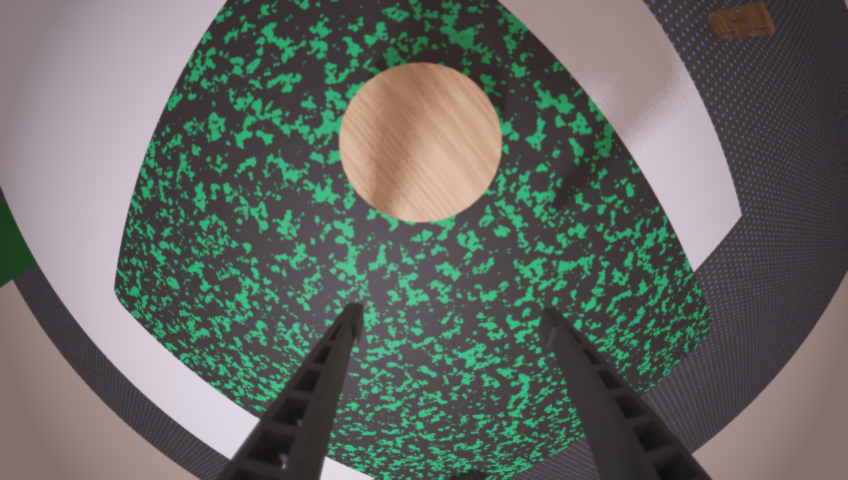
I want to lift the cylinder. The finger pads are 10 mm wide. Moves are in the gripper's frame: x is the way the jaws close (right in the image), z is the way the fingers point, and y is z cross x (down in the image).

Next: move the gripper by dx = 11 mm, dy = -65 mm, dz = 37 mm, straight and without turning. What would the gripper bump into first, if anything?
The cylinder

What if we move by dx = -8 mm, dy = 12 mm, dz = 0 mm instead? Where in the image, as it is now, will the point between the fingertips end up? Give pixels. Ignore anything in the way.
(433, 338)

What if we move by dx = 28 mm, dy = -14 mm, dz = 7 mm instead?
(521, 280)

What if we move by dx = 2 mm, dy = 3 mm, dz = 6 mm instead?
(457, 314)
